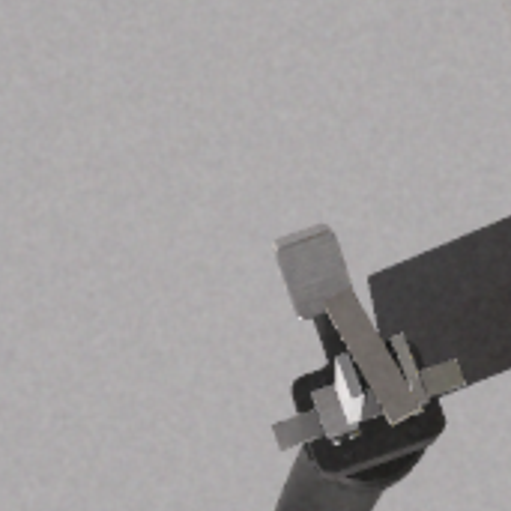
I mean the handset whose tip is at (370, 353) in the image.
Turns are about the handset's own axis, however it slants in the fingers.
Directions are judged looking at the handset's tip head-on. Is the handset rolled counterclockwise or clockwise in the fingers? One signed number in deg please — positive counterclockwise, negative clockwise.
10
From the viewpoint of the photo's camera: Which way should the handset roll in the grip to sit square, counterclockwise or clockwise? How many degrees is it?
10° clockwise
